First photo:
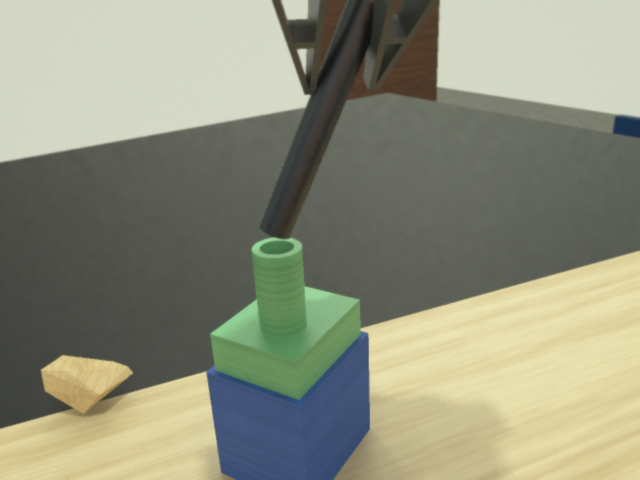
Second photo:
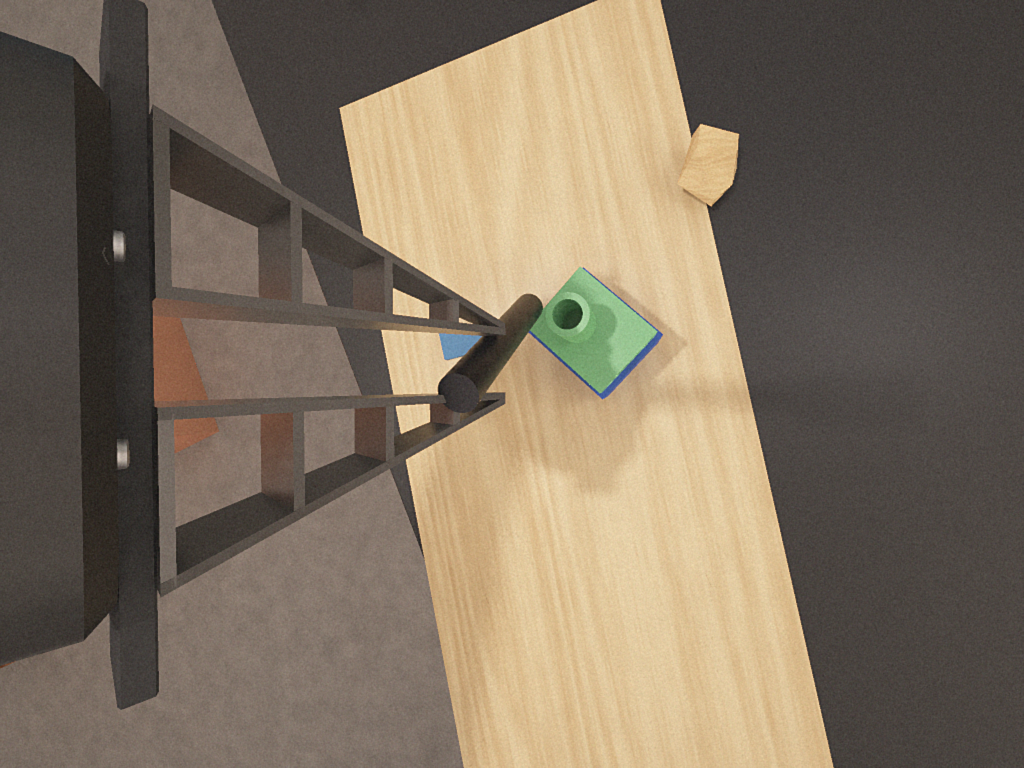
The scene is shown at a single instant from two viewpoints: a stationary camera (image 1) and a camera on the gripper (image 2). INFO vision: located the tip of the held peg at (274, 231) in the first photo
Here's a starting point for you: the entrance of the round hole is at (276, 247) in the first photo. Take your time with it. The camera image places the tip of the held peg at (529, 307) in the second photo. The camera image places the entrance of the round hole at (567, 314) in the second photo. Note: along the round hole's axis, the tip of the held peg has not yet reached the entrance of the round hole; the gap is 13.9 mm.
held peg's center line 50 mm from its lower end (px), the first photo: (322, 112)
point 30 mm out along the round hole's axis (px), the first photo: (271, 180)
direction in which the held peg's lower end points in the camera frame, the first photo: [-0.38, 0.87, 0.32]
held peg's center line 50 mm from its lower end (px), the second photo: (498, 344)
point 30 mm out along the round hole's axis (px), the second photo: (557, 304)
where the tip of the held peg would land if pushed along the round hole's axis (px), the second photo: (535, 311)
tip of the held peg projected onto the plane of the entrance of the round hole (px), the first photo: (277, 263)
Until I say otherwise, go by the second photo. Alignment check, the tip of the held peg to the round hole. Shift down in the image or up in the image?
down
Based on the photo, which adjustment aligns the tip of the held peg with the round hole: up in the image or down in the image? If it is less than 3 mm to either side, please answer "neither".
neither
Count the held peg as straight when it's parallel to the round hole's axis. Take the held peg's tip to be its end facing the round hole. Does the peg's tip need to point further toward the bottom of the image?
Yes
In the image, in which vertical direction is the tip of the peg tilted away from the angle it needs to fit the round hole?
Up
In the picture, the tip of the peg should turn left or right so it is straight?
left
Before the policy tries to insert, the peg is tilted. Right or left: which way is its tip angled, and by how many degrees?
Right, 2 degrees
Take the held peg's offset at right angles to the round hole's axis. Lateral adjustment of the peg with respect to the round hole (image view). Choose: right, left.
Right
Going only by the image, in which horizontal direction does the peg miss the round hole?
Leftward
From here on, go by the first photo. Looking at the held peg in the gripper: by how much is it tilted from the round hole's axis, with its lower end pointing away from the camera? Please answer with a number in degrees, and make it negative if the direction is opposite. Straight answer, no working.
-1
